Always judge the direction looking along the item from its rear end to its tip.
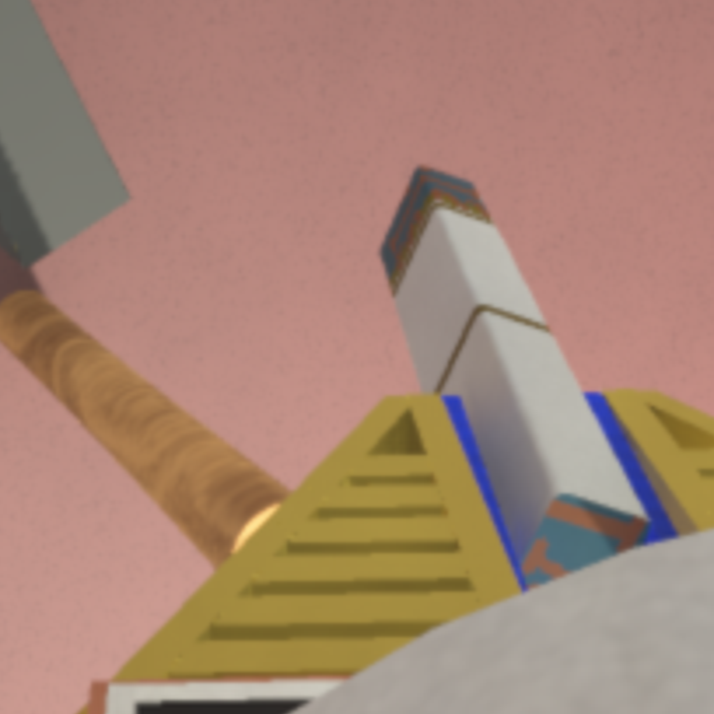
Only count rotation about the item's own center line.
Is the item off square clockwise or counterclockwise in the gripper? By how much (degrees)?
clockwise, 21°
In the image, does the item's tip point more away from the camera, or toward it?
away
